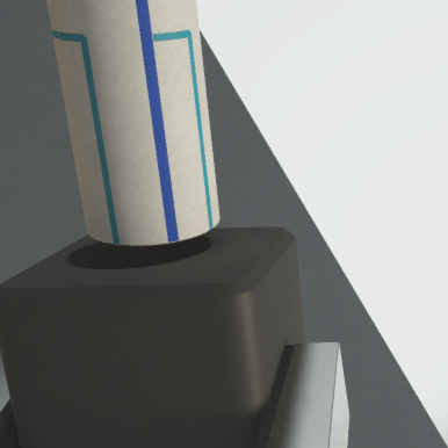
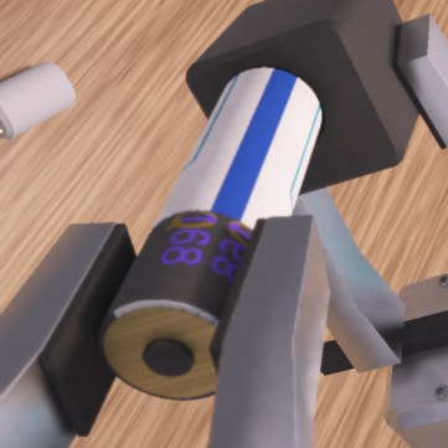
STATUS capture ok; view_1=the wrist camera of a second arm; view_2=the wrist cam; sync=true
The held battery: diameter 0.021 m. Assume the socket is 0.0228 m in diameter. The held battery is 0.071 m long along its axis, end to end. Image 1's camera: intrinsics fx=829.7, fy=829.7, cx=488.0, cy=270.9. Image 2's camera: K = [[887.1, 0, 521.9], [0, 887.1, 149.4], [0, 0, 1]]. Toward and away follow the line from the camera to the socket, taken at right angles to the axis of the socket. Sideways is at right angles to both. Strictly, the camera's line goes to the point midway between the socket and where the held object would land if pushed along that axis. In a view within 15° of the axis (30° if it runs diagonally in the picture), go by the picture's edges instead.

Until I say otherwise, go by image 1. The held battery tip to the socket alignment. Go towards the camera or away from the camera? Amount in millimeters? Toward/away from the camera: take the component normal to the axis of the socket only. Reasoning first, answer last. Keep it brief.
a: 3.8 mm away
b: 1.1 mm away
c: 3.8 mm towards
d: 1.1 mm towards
Image 1: tip at (155, 225), socket at (141, 249)
Image 2: tip at (272, 110), socket at (273, 113)
Let g be the gap along the axis, d the offset away from image 1's camera, and s the offset to the right in image 1
s ≈ 2.7 mm
In image 1 it looks 3.9 mm out along the axis: 0.97 g + 0.24 d = 3.9
In image 2 it looks -0.6 mm across the axis (right is positive): -0.98 d + 0.19 s = -0.6
Solving: g = 3.7 mm, d = 1.1 mm
So: d
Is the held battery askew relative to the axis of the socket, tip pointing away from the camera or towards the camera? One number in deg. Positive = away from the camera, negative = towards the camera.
6
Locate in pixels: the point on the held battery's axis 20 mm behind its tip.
(138, 107)
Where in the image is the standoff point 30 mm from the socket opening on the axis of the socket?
(113, 66)
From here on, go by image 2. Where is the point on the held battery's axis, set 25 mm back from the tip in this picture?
(243, 178)
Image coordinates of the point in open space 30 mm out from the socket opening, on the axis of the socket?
(225, 184)
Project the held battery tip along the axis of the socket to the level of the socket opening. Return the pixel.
(277, 102)
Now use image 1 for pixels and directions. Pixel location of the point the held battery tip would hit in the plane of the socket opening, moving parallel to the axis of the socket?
(158, 246)
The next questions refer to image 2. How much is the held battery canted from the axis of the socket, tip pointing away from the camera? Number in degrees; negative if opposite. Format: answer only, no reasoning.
-1
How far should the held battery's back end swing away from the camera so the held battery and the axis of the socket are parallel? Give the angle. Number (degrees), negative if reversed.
-1
